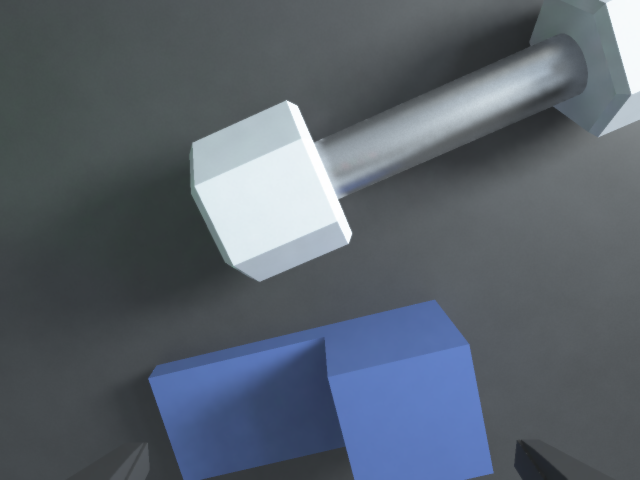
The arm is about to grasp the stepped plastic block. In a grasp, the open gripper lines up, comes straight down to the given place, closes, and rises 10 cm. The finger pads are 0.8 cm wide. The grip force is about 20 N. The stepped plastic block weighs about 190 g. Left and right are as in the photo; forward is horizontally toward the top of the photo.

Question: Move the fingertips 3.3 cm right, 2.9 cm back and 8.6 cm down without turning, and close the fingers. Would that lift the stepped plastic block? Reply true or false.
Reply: true
